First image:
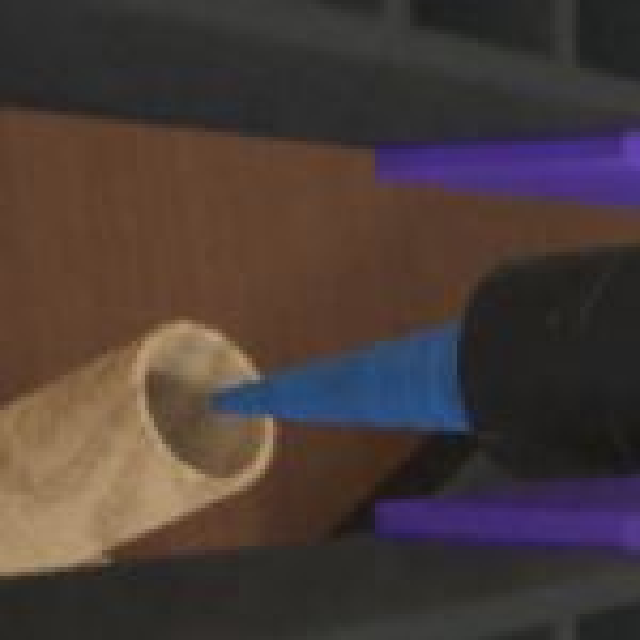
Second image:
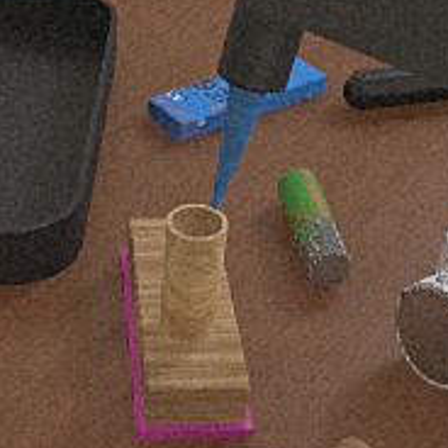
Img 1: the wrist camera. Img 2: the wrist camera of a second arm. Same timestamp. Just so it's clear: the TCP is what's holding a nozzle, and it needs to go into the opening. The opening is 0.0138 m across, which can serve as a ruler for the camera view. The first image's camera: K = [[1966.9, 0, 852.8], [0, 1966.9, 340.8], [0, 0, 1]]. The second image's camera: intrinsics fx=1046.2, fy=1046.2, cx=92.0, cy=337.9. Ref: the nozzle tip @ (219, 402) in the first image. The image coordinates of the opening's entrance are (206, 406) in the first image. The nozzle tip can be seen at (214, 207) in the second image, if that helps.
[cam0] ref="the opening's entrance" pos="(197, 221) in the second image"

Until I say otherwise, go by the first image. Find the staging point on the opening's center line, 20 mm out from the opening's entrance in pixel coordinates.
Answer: (368, 327)
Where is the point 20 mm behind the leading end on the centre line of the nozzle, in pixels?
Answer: (390, 384)
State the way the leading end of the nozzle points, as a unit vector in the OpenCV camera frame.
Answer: [-0.86, 0.09, 0.49]
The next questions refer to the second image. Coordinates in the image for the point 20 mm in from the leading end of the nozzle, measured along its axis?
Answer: (235, 136)
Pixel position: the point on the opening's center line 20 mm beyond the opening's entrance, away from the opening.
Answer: (203, 157)
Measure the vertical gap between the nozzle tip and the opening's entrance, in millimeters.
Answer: 5
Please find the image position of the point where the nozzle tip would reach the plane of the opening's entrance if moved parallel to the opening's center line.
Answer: (212, 223)
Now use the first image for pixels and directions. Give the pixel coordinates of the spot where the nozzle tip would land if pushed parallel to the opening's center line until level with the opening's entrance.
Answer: (178, 422)
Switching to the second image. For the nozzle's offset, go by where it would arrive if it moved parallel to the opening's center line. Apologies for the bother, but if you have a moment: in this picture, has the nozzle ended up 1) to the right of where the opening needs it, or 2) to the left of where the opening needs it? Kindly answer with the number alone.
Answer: 1
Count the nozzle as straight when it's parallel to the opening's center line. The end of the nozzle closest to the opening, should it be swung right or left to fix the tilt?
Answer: It should be swung right.
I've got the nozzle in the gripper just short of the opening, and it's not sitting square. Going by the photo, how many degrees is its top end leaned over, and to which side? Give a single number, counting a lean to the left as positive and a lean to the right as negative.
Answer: -9.0°
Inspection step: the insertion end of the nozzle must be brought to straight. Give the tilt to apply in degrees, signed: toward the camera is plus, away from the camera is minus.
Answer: -13.2°
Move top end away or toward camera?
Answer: toward
